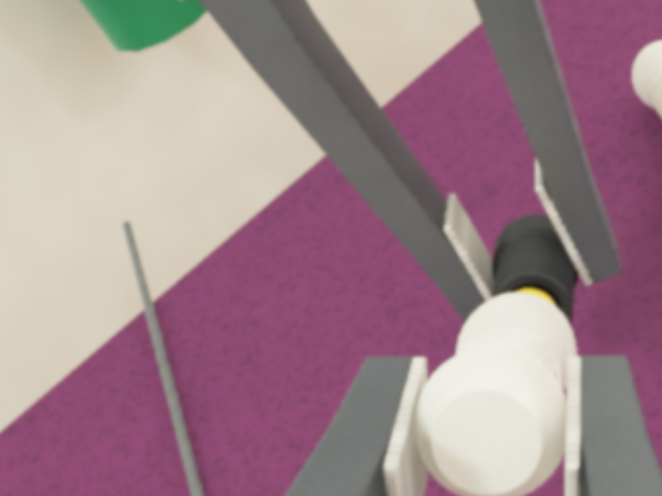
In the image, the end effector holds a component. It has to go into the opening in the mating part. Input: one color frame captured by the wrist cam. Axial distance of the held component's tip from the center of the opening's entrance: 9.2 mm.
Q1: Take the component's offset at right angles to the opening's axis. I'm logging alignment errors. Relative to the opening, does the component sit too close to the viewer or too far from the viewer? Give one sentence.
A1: It sits too close to the viewer.
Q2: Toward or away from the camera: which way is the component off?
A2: Toward the camera
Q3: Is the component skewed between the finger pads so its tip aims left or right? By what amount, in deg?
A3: right, 1°
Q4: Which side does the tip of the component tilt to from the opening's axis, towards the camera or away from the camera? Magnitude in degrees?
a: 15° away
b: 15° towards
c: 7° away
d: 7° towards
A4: a
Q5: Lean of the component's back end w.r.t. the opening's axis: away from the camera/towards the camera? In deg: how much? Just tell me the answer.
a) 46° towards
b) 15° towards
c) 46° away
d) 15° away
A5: b
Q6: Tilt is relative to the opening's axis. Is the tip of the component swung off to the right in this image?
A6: Yes.
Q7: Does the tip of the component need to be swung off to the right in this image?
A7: No.
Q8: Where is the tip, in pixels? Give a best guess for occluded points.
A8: [529, 317]
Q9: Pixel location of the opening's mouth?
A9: [531, 311]
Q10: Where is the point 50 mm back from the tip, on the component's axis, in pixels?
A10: [510, 371]
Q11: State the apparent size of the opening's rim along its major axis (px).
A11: 62 px
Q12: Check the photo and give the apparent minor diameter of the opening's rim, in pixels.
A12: 55 px
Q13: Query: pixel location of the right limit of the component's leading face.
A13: [556, 320]
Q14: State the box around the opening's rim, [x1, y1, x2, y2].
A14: [501, 283, 562, 338]
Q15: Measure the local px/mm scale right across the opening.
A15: 4.3
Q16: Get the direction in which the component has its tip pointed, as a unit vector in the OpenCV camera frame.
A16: [0.01, -0.23, 0.97]
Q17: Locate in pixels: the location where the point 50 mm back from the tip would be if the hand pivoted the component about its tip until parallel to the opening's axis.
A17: [517, 439]
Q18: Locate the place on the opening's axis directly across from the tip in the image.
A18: [530, 329]
